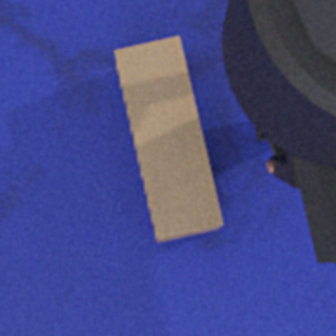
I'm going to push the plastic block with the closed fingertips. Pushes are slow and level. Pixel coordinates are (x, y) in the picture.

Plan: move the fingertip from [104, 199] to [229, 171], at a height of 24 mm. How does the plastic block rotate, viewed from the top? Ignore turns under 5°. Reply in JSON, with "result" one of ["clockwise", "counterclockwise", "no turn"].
{"result": "counterclockwise"}
